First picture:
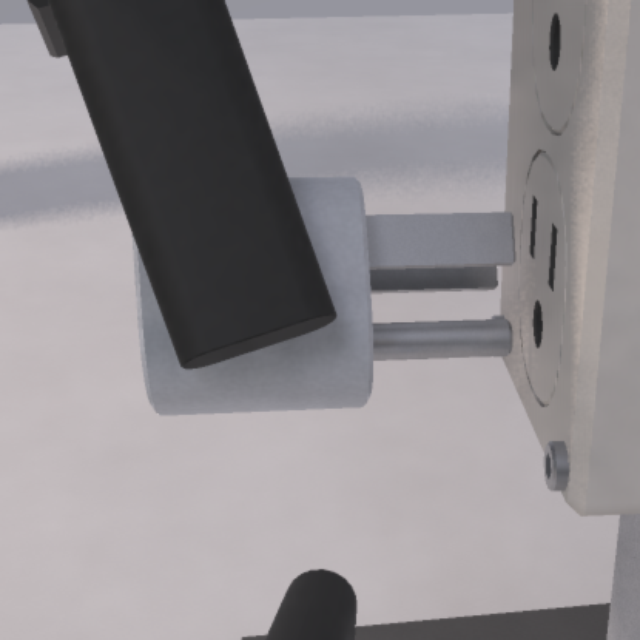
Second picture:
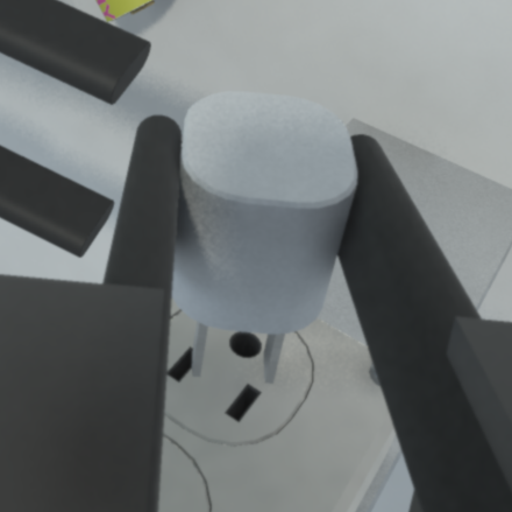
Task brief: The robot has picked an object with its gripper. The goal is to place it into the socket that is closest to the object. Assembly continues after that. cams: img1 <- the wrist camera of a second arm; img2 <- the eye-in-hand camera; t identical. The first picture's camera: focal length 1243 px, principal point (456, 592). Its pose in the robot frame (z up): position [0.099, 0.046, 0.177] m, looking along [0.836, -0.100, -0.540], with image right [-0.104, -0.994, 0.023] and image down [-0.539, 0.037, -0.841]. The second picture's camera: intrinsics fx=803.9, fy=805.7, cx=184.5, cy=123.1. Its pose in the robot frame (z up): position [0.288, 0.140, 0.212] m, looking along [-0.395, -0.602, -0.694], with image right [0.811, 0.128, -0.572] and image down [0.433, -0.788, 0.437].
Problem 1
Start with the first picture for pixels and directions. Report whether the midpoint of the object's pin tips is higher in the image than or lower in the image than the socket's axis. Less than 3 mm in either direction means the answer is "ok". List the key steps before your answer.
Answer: Tip at (507, 292), socket at (540, 281)
Gap along the axis ≈ 4.5 mm
Pushed straight in, it lands at (540, 291)
Its miss has a component of 10.3 px down in the image
Scale that way ≈ 7.9 px/mm
Offset = 10.3 / 7.9 = 1.3 mm
So: ok

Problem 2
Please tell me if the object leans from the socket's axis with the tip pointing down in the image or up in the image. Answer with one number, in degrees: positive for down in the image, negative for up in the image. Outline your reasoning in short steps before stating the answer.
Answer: Tip at (507, 292)
30 mm back along its center line: (274, 299)
If it were straight, that would be at (274, 297)
The difference has a component of 1.1 px down in the image
At about 8.12 px/mm, that's 1.1 / 8.12 = 0.1 mm
Its rear end leans asin(0.1 / 30) = 0° that way
So: 0

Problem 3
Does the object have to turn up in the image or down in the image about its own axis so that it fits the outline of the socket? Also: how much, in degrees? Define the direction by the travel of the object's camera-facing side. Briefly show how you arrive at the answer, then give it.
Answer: Across its tip, its midline runs from (503, 229) to (511, 355)
Matched to the socket, that would run from (510, 229) to (504, 351)
So it's rolled about 32° up in the image
So: Down, 32 degrees

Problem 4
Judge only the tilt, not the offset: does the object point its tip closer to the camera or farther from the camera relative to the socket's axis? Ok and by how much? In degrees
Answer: Farther, 1 degree
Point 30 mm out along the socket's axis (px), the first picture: (309, 286)
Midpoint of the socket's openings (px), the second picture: (228, 364)
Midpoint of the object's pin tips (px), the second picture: (232, 343)
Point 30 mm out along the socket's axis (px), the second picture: (253, 248)
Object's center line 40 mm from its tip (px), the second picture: (263, 172)
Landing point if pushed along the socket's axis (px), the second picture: (228, 358)
